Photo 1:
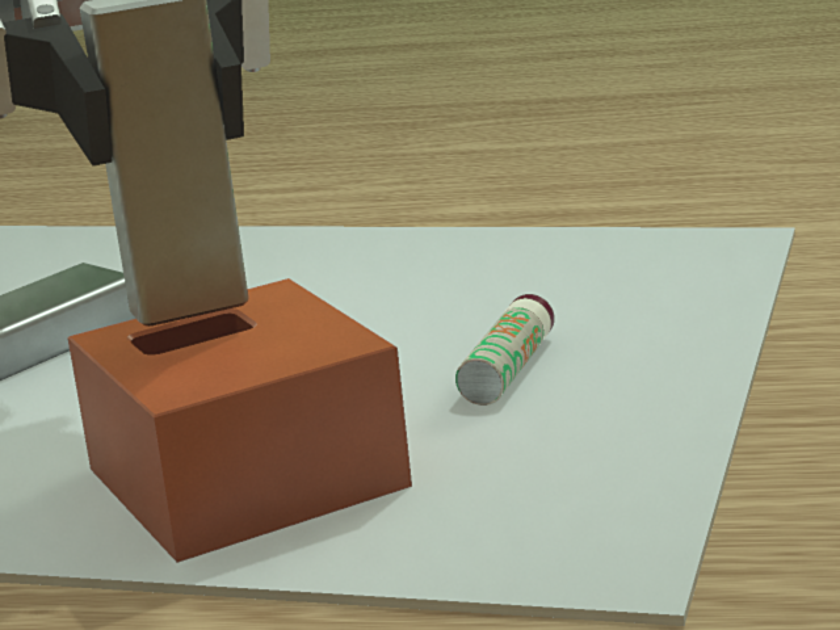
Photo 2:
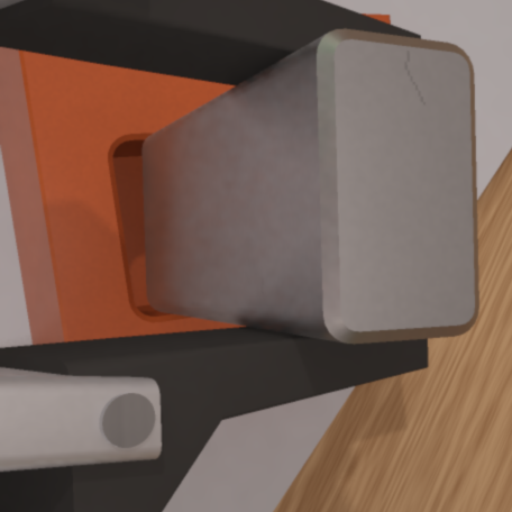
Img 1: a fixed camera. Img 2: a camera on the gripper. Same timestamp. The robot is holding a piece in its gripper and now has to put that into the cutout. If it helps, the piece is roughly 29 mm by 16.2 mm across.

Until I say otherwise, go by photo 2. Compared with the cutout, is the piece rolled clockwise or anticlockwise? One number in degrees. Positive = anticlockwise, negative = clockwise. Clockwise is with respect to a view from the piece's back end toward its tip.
-6
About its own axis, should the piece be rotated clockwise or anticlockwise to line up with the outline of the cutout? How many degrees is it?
Anticlockwise, 6°
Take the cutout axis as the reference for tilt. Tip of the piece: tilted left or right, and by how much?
Right by 2°
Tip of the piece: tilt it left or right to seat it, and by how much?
Left by 2°
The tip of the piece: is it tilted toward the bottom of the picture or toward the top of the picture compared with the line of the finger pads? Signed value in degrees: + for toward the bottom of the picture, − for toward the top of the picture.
0
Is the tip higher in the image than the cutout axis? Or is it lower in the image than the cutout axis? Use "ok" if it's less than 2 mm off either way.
ok
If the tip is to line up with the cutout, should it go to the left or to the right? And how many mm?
Left, 1 mm
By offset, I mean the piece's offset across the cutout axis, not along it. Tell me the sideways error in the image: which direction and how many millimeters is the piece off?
Right, 1 mm
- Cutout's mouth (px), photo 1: [191, 331]
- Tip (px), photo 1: [189, 308]
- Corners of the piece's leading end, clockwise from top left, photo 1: [133, 312], [231, 291], [246, 305], [146, 327]
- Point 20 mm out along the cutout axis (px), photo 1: [180, 258]
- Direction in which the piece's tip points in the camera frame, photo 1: [0.10, 0.94, 0.33]
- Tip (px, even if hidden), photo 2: [195, 223]
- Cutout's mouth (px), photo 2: [178, 225]
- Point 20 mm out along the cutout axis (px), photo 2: [213, 220]
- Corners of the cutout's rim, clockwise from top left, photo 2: [111, 140], [217, 135], [240, 304], [138, 319]
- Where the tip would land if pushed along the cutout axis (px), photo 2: [185, 224]
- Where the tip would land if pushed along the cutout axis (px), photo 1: [193, 332]
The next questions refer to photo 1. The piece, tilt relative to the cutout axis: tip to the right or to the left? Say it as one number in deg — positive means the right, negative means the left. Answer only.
0
